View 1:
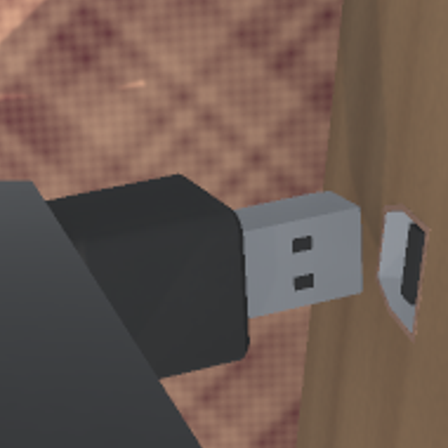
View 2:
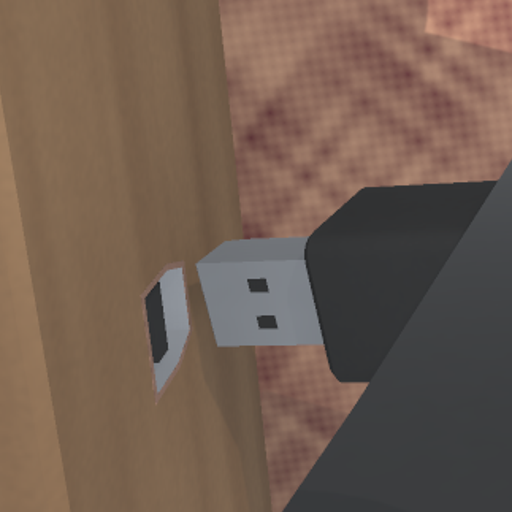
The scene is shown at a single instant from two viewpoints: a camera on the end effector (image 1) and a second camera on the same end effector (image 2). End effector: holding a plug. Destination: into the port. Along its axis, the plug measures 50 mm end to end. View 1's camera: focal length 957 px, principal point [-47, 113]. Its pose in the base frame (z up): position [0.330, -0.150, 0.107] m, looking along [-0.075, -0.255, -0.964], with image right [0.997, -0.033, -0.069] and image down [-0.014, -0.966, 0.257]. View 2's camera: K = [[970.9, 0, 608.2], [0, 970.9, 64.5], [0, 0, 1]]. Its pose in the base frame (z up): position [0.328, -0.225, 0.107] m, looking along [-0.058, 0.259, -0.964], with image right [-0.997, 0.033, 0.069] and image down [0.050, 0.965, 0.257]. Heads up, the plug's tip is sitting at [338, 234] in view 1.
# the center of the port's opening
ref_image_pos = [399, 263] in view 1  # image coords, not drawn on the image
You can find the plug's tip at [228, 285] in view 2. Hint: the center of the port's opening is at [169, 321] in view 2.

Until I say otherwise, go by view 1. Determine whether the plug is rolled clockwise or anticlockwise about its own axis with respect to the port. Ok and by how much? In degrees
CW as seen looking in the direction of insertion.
0.0 degrees
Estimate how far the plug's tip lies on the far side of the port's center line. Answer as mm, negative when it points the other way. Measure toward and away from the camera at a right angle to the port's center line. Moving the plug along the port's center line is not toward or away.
+5.8
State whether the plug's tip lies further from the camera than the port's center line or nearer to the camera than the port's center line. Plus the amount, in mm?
5.8 mm further
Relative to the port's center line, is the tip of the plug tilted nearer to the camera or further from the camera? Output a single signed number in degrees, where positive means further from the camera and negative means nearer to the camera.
+11.5
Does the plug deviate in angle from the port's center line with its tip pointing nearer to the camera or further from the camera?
Further
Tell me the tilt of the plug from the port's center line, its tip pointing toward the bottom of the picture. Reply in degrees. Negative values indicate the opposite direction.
-12.9
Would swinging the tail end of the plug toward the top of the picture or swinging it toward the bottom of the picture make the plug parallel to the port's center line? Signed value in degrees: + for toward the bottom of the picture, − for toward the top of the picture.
-12.9
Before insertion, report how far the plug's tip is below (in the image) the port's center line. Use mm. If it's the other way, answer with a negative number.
-2.3
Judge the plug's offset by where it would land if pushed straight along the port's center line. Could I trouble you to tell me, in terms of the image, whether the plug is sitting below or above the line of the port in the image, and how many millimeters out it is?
Above, 2.3 mm
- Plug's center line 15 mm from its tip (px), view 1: [182, 269]
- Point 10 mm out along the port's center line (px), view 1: [276, 260]
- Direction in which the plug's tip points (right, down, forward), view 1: [0.97, -0.18, 0.16]
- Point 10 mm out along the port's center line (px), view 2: [290, 317]
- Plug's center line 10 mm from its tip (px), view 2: [328, 282]
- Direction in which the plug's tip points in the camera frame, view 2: [-0.97, 0.08, 0.23]
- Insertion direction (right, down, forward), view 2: [-1.00, 0.02, -0.07]
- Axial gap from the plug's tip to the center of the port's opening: 3.0 mm
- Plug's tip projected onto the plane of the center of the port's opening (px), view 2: [194, 286]
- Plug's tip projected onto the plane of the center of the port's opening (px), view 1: [373, 235]
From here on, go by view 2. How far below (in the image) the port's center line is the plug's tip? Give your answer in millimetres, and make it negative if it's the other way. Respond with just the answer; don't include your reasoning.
-3.0
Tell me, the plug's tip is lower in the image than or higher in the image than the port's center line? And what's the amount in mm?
3.0 mm higher
